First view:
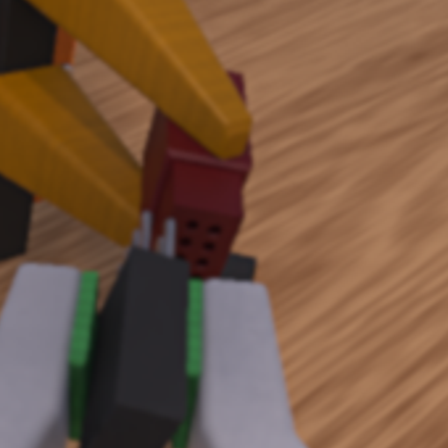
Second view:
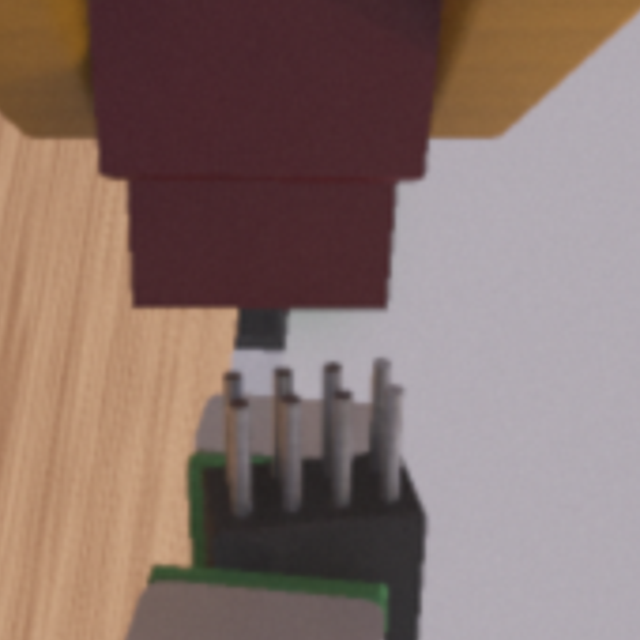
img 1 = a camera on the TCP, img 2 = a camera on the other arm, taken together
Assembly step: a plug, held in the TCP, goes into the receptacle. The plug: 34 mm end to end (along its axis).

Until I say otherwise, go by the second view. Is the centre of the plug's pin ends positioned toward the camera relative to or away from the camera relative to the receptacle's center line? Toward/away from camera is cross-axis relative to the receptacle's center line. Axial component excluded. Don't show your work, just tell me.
Toward
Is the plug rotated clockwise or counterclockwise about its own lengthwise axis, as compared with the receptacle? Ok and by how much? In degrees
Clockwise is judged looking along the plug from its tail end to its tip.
8° clockwise
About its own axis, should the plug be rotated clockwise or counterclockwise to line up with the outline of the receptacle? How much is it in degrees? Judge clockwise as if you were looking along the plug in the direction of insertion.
8° counterclockwise
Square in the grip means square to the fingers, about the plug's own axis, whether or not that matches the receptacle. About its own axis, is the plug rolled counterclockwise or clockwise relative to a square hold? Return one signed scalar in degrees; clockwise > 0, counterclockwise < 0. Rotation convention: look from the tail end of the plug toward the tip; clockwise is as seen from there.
17
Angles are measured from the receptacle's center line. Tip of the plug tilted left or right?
Left
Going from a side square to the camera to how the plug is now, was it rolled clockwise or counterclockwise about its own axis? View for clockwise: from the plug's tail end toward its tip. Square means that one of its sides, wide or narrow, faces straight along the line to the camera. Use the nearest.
Clockwise
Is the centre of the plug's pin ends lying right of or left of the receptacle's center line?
Right
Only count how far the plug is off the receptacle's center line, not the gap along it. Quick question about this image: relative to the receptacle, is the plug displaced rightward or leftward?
It's displaced rightward.
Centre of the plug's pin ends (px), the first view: (145, 245)
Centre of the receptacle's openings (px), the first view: (193, 253)
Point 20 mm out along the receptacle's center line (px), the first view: (195, 357)
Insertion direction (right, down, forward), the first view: [0.04, -0.73, 0.69]
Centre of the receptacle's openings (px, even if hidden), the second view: (259, 271)
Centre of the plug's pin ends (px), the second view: (312, 382)
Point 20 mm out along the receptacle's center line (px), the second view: (255, 488)
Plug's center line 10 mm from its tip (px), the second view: (311, 500)
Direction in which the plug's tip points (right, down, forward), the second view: [-0.01, -0.88, -0.48]
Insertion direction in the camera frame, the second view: [0.02, -0.86, -0.51]
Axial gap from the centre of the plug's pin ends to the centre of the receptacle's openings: 4.0 mm
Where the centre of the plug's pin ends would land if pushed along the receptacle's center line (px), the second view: (314, 332)
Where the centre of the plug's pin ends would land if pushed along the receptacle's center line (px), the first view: (146, 226)
